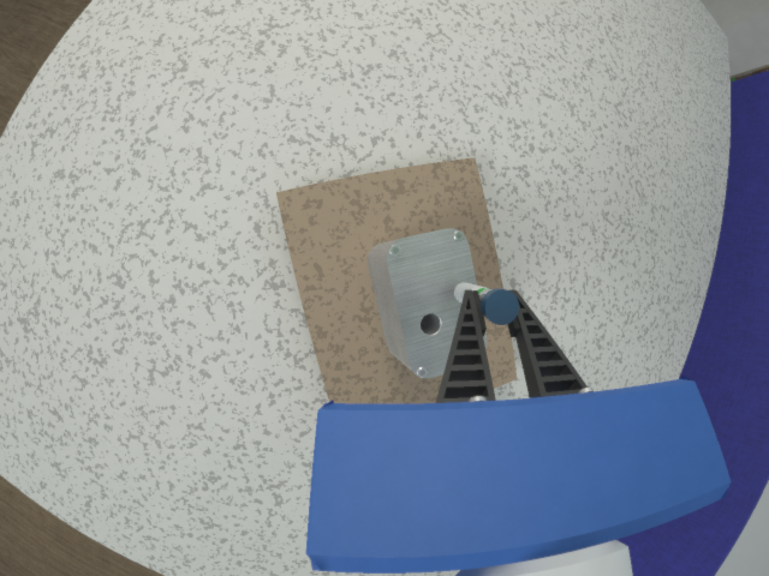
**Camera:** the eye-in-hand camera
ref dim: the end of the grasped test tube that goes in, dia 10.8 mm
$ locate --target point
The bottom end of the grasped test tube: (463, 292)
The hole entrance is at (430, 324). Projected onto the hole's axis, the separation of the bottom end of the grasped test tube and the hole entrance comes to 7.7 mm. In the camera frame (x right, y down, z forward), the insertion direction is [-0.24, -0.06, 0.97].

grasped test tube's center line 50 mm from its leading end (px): (489, 302)
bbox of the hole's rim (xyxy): [420, 313, 440, 334]
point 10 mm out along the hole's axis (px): (437, 327)
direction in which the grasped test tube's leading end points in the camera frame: [0.00, -0.07, 1.00]
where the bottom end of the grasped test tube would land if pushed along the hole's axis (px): (457, 291)
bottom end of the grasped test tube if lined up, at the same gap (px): (436, 326)
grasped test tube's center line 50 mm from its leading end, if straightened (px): (516, 301)
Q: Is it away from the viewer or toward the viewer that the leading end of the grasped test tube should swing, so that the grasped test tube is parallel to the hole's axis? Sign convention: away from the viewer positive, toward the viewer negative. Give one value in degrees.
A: -13
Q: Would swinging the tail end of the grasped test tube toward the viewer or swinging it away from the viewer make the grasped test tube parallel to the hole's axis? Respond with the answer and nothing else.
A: away
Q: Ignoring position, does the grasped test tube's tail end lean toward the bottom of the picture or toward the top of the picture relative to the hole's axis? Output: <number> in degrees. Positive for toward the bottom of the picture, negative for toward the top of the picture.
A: 4
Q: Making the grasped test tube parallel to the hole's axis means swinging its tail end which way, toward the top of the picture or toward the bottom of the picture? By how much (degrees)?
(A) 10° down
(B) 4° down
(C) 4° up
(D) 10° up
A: C
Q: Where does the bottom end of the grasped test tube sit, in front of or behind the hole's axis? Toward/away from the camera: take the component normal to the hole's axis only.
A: behind
